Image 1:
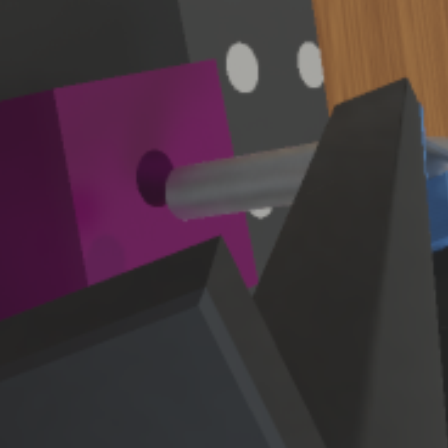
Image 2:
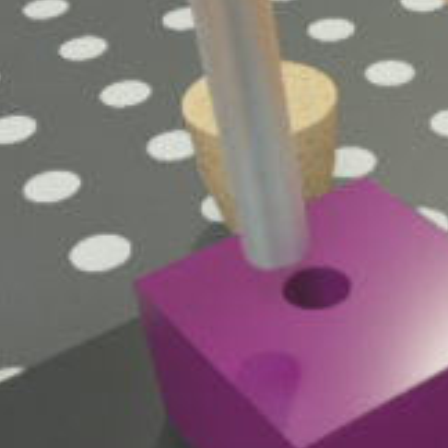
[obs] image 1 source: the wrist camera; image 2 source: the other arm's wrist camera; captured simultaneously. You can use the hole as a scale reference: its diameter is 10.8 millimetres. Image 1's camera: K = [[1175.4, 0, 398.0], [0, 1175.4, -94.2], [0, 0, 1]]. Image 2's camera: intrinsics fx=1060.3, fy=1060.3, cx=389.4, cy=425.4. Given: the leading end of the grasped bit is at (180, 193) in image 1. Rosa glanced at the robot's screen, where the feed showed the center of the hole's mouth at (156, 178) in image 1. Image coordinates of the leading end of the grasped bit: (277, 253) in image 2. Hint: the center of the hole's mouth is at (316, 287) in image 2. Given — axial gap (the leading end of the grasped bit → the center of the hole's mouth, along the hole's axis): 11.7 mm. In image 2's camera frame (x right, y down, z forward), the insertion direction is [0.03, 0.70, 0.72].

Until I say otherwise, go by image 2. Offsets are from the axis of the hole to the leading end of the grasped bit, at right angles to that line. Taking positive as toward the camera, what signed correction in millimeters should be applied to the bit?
-6.1 mm

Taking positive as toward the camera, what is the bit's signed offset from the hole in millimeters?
+6.1 mm
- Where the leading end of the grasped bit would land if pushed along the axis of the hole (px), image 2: (286, 316)
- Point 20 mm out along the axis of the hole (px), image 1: (238, 164)
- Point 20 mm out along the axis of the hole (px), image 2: (305, 176)
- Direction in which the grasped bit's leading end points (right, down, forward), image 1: [-0.82, 0.24, 0.51]
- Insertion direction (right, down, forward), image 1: [-0.85, 0.24, 0.47]

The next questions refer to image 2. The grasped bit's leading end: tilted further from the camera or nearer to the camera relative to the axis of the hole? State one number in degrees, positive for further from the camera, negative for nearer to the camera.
+1

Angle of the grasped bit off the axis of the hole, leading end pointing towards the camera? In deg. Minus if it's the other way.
-1

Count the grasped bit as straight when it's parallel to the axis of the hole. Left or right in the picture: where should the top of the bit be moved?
Right

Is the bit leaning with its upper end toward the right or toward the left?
Its upper end is leaning toward the left.
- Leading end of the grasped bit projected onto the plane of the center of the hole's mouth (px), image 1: (132, 201)
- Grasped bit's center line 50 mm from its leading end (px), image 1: (410, 156)

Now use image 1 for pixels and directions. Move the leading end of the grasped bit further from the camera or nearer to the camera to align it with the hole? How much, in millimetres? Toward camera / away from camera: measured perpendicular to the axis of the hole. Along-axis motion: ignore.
Further, 7.2 mm

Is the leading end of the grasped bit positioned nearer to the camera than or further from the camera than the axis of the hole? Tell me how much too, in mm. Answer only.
Nearer, 7.2 mm

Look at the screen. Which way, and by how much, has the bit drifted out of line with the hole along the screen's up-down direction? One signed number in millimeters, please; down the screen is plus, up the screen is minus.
+3.4 mm

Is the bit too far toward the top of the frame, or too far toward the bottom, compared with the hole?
Too far toward the bottom
